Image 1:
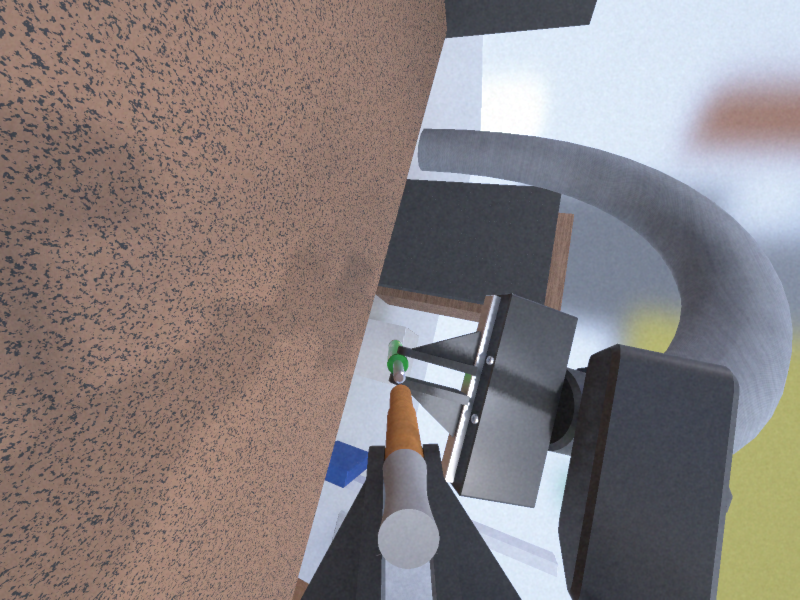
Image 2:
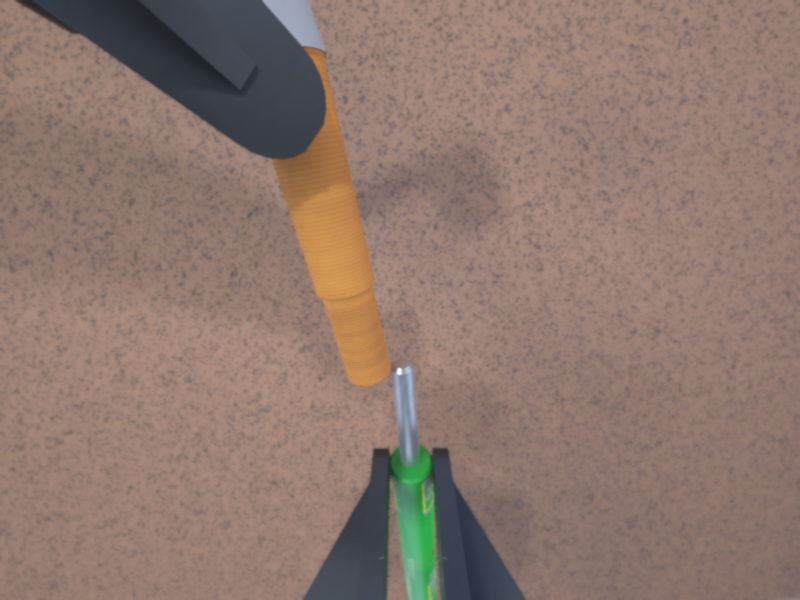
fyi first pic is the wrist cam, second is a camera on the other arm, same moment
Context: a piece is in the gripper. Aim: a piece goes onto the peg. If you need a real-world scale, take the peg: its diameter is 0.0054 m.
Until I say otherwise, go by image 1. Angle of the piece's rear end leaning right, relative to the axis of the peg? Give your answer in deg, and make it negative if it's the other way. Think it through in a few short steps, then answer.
Leading end at [400, 394]
50 mm back along its center line: [404, 461]
If it were straight, that would be at [406, 445]
The difference has a component of 2.2 px left
At about 3.7 px/mm, that's 2.2 / 3.7 = 0.6 mm
Its rear end leans asin(0.6 / 50) = 1° that way, so its leading end points right
So: -1

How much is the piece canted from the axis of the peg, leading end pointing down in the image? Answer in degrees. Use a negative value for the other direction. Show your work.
Leading end at [400, 394]
50 mm back along its center line: [404, 461]
If it were straight, that would be at [406, 445]
The difference has a component of 16.9 px down in the image
At about 3.81 px/mm, that's 16.9 / 3.81 = 4.4 mm
Its rear end leans asin(4.4 / 50) = 5° that way, so its leading end points up in the image
So: -5

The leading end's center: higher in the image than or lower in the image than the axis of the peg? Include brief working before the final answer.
Leading end at [400, 394], peg at [399, 377]
Gap along the axis ≈ 0.5 mm
Pushed straight on, it lands at [400, 394]
Its miss has a component of 16.9 px down in the image
Scale that way ≈ 2.28 px/mm
Offset = 16.9 / 2.28 = 7.4 mm
So: lower

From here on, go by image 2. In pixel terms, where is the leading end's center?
[369, 370]

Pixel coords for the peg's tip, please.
[401, 363]

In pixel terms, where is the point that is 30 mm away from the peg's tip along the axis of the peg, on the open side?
[390, 231]

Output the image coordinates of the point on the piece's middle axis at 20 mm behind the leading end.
[347, 290]

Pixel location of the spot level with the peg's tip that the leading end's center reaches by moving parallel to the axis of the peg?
[370, 372]
